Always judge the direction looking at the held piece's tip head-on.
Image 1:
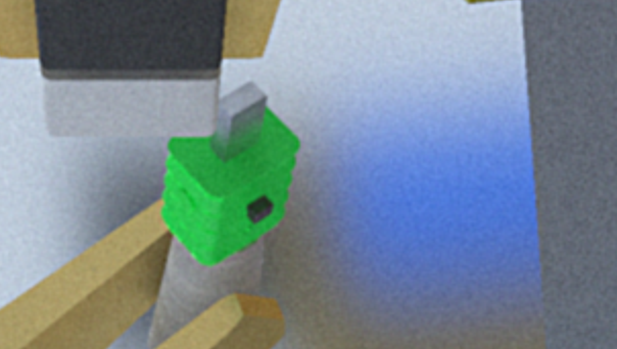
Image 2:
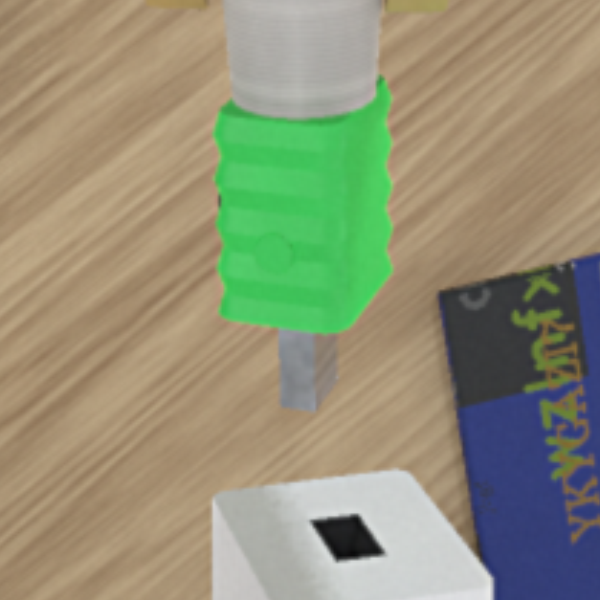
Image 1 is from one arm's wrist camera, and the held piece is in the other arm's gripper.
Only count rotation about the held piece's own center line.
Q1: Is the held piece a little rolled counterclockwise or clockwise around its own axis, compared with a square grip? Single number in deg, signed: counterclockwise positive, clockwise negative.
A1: 20
